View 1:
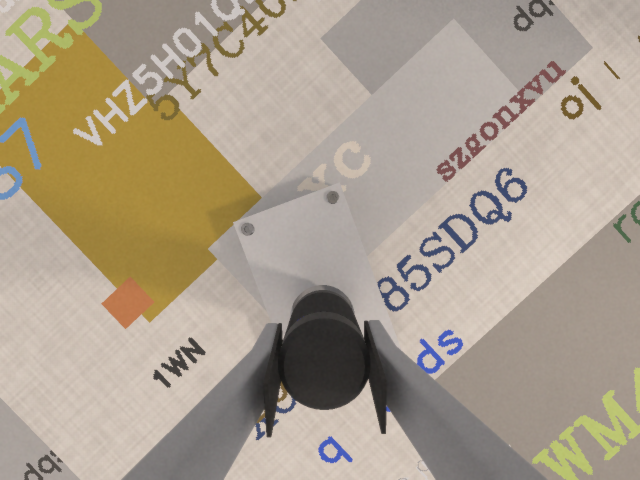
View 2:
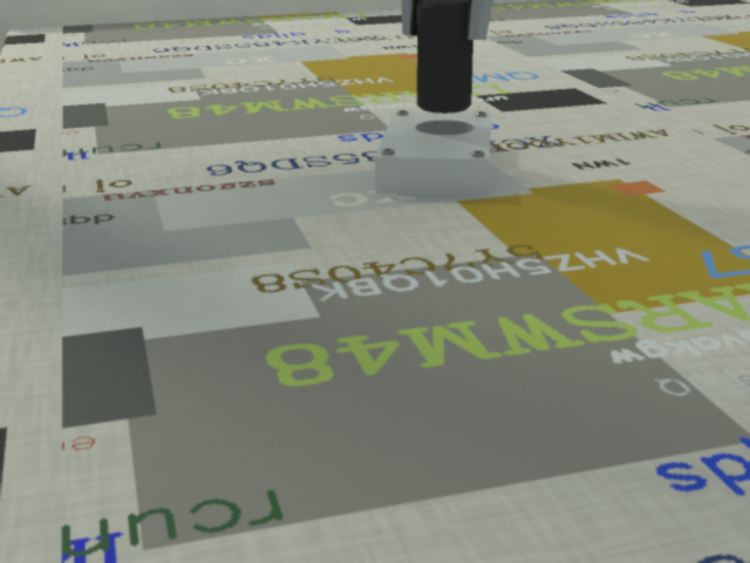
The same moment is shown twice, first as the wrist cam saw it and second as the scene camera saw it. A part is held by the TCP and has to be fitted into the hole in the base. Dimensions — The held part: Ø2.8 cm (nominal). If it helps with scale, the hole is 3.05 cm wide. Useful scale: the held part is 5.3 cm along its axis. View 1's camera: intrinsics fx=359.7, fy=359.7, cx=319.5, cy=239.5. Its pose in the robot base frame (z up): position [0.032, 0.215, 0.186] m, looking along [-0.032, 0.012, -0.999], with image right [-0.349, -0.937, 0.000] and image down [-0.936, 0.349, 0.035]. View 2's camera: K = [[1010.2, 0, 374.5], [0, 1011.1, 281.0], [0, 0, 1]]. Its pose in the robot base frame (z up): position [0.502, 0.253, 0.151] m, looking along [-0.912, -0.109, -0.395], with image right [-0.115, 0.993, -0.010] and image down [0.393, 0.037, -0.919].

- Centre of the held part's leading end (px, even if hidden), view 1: [322, 320]
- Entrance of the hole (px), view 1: [322, 317]
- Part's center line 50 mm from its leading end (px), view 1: [324, 362]
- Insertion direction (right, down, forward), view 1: [0.00, -0.03, 1.00]
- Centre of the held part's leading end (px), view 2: [444, 107]
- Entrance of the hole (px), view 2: [444, 127]
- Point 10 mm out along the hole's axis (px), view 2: [444, 108]
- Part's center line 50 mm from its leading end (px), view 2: [445, 7]
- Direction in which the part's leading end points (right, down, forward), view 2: [0.01, 0.92, 0.40]
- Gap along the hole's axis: 10.4 mm
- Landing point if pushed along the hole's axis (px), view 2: [443, 127]
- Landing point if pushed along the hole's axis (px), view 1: [322, 314]

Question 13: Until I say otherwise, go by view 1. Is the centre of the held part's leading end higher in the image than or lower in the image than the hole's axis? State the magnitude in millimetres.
Higher, 1.1 mm

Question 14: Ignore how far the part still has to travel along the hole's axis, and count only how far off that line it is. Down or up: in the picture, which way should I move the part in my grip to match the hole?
down

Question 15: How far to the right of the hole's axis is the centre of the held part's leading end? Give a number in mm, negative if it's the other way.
0.0
